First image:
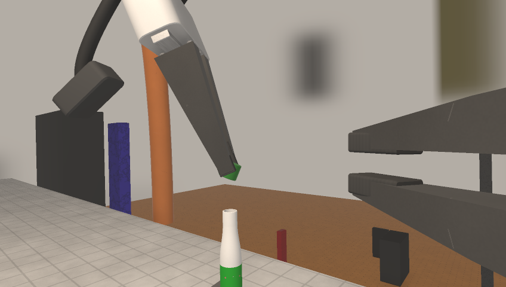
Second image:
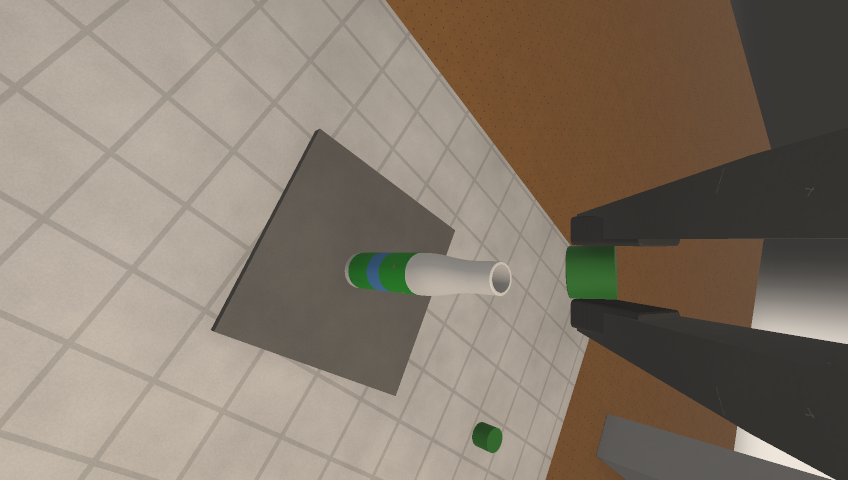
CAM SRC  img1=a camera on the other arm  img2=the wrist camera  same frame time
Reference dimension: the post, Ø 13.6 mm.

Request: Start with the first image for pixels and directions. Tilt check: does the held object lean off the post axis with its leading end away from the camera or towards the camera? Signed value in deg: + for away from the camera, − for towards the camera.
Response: 2

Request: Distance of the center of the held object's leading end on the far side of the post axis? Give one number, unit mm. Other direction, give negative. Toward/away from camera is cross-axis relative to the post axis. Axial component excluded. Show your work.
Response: The first image: leading end at (227, 177), post at (229, 210)
The second image: leading end at (569, 272), post at (501, 278)
Let g be the gap along the axis, d the offset away from the first image's camera, and s the offset to the right in the first image
s ≈ -1.8 mm
In the first image it looks 30.7 mm out along the axis: 0.97 g + 0.24 d = 30.7
In the second image it looks -3.4 mm across the axis (down is positive): -0.97 d - 0.23 s = -3.4
Solving: g = 30.7 mm, d = 3.9 mm
Answer: 3.9

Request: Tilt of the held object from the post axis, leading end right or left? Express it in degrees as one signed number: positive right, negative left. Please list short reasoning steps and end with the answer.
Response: Leading end at (227, 177)
10 mm back along its center line: (231, 167)
If it were straight, that would be at (227, 166)
The difference has a component of 4.1 px right
At about 1.06 px/mm, that's 4.1 / 1.06 = 3.9 mm
Its rear end leans asin(3.9 / 10) = 23° that way, so its leading end points left
Answer: -23
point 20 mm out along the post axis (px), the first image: (229, 189)
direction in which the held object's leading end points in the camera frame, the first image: [-0.37, 0.93, 0.01]
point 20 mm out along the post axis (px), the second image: (545, 281)
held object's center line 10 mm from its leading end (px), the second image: (601, 272)
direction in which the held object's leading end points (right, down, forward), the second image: [-0.90, 0.04, 0.44]
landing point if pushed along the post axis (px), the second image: (497, 269)
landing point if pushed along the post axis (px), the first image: (227, 209)
